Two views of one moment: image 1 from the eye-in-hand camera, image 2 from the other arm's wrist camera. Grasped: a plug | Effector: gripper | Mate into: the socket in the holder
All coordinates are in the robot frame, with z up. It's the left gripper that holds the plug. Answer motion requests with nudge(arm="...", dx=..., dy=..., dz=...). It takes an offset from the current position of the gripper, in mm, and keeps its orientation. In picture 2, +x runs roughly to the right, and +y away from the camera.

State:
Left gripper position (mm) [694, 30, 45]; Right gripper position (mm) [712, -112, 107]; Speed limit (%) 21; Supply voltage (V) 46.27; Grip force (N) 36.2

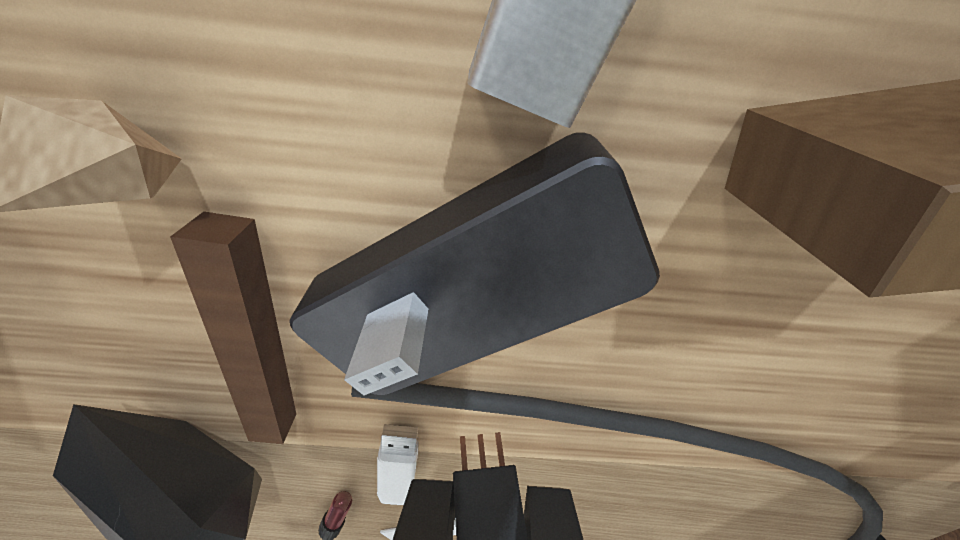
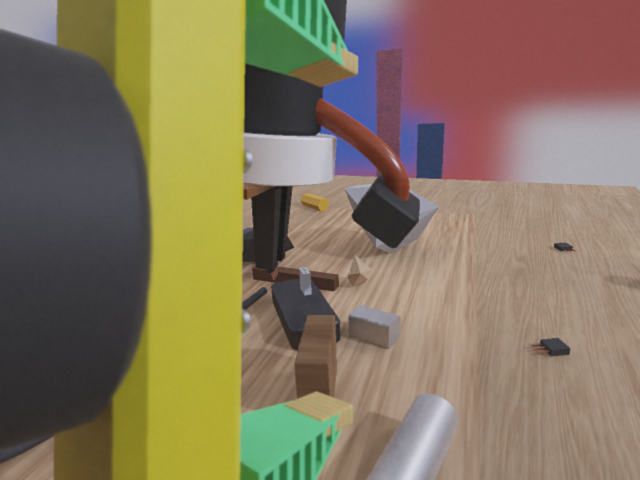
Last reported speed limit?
21%
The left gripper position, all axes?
[694, 30, 45]
